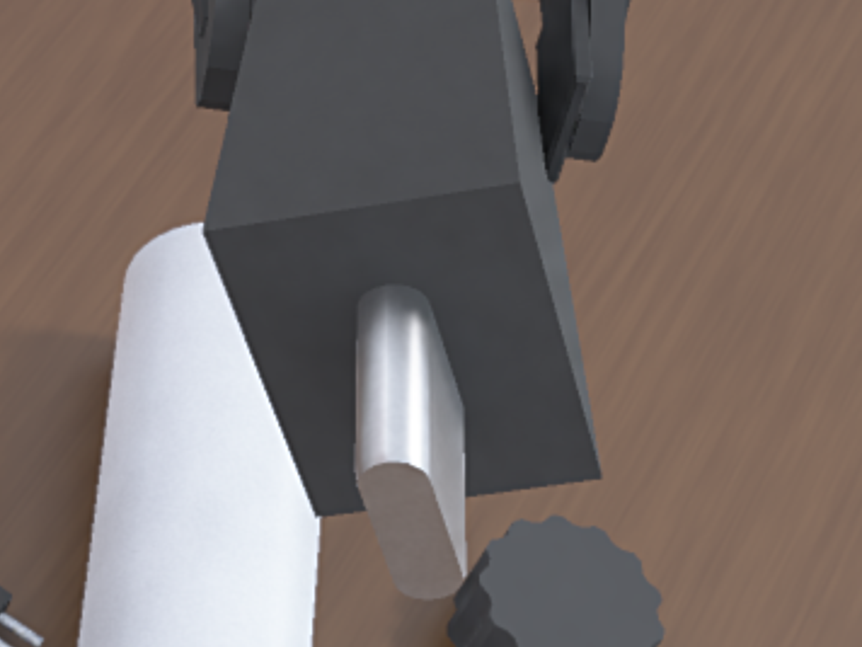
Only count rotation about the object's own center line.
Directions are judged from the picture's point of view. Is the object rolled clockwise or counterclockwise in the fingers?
Counterclockwise

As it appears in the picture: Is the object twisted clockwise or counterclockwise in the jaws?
Counterclockwise

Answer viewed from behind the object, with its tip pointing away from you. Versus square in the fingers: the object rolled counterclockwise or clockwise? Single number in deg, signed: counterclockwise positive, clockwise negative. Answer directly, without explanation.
-24

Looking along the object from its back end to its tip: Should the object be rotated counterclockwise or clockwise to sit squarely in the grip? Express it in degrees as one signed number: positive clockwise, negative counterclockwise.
-24
